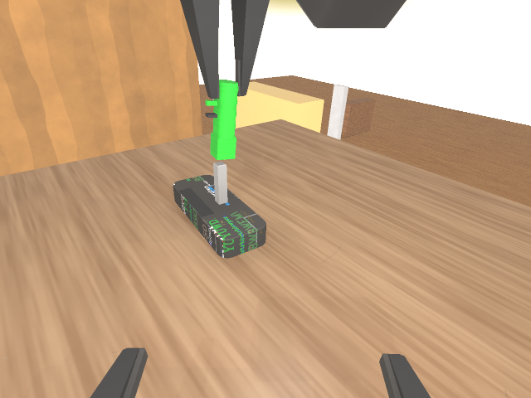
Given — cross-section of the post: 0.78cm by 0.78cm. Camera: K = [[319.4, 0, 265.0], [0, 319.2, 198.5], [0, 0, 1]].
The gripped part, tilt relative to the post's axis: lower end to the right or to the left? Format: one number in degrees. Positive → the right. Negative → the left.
-5
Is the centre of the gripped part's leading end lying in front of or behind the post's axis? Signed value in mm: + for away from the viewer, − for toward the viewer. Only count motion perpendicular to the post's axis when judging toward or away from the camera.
6.4
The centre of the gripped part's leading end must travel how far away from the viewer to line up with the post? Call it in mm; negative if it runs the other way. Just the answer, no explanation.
-6.4
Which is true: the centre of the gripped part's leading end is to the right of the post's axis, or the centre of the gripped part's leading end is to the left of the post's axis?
right
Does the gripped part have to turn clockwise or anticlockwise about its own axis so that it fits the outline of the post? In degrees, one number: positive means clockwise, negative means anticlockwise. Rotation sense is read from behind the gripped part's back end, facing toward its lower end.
-4
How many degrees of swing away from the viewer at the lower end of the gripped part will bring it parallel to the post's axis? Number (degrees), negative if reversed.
2
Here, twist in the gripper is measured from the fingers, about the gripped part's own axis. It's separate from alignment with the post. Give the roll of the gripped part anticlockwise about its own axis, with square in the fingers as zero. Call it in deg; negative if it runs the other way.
-4
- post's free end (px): (219, 163)
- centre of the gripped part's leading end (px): (222, 156)
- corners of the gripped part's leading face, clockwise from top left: (209, 153), (227, 152), (235, 158), (217, 160)
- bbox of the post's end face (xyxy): [214, 161, 225, 165]
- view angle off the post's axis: 67 deg
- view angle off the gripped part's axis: 70 deg
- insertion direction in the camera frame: [-0.04, 0.87, 0.50]
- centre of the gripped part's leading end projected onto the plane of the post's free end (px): (222, 160)
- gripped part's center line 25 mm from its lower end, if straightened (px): (221, 125)
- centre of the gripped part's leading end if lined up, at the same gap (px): (219, 159)
